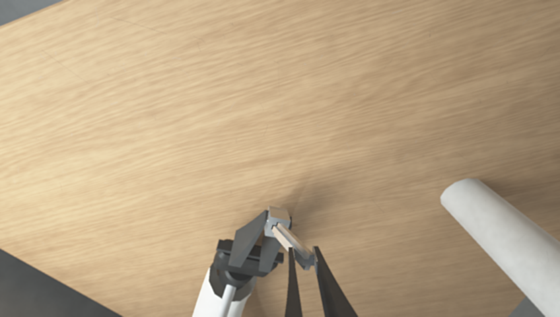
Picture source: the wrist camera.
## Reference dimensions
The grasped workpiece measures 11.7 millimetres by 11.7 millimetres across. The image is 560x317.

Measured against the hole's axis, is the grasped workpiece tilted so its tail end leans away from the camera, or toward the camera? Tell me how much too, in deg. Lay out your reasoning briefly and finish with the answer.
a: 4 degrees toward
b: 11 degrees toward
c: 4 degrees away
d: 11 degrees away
Leading end at [278, 229]
30 mm back along its center line: [296, 248]
If it were straight, that would be at [282, 251]
The difference has a component of 2.3 px away from the camera
At about 1.14 px/mm, that's 2.3 / 1.14 = 2.0 mm
Its tail end leans asin(2.0 / 30) = 4° that way, so its leading end points toward the camera
Final answer: c
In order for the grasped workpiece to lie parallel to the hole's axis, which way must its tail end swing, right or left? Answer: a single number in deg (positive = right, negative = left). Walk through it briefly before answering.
Leading end at [278, 229]
30 mm back along its center line: [296, 248]
If it were straight, that would be at [282, 251]
The difference has a component of 13.9 px right
At about 1.31 px/mm, that's 13.9 / 1.31 = 10.6 mm
Its tail end leans asin(10.6 / 30) = 21° that way, so its leading end points left
Final answer: -21
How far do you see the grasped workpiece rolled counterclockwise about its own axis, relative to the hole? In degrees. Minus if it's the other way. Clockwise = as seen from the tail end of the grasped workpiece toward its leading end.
-7
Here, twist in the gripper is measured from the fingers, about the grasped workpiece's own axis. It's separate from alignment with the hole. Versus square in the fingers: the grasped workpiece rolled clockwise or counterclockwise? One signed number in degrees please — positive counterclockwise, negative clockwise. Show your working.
Across its leading end, its midline runs from [276, 235] to [280, 223]
Square in the fingers, that would run from [278, 234] to [278, 223]
So it's rolled about 25° clockwise
Final answer: -25
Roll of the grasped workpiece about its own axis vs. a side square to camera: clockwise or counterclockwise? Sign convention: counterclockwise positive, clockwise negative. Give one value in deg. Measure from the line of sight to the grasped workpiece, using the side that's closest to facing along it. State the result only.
30
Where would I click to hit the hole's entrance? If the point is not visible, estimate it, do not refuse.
[277, 228]
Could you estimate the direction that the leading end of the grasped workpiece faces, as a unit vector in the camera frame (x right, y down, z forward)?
[-0.47, -0.19, 0.86]
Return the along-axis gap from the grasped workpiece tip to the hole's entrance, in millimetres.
5.3
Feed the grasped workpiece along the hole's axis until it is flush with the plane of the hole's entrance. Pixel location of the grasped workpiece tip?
[277, 226]
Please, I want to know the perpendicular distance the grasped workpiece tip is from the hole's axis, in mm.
2.3
